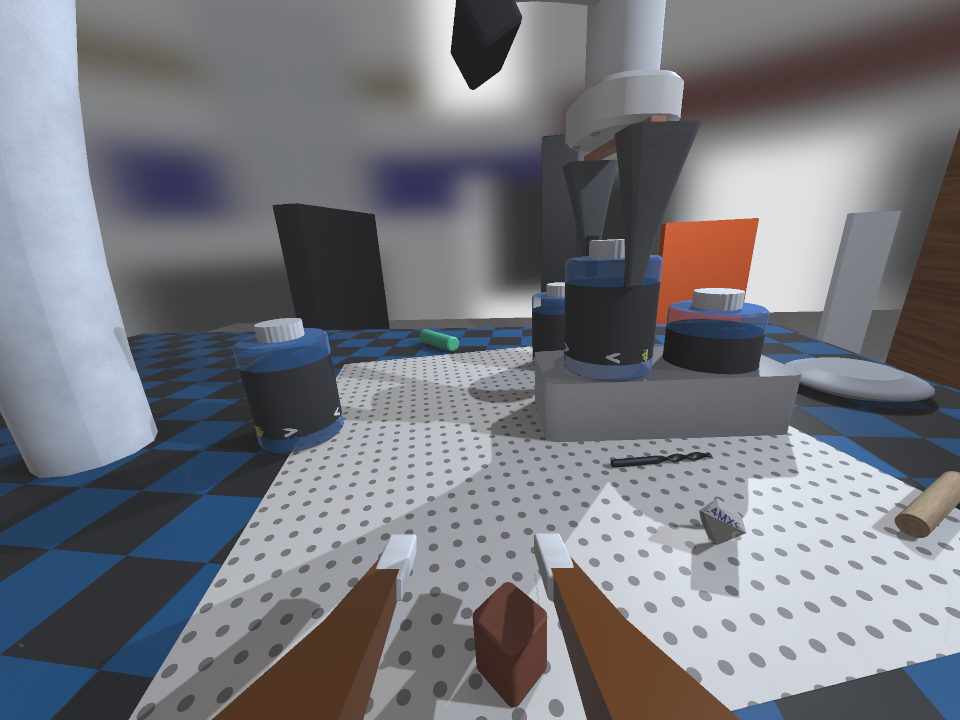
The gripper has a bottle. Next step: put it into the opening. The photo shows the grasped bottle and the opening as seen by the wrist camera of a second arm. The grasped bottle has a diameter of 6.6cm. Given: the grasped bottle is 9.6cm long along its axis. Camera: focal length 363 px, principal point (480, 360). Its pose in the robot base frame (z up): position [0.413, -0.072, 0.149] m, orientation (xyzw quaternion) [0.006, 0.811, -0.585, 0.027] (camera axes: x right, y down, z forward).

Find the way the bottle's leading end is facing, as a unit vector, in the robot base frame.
[0.00, 0.00, -1.00]

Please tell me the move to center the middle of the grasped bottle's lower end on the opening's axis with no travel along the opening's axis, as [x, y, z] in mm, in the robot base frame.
[6.3, -7.7, 0.0]

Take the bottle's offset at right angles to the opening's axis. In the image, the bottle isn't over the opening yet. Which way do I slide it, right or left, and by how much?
Left, 8.3 mm

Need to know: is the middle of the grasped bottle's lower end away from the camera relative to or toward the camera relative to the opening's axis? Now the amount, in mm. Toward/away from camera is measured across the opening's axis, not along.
Can't tell exactly from this view: probably between 8.0 mm toward and 3.0 mm away. A closer look or another angle would help.

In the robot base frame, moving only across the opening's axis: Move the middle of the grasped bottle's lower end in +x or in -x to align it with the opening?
+x

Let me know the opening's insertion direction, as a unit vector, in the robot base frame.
[0.00, 0.00, -1.00]

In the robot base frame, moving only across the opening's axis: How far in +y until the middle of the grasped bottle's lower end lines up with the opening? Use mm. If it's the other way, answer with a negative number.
-7.7
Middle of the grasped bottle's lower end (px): (605, 366)
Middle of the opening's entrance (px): (595, 364)
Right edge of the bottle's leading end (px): (648, 369)
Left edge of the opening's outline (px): (553, 361)
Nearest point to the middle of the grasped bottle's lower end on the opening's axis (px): (595, 363)
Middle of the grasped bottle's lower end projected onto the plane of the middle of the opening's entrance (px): (605, 366)
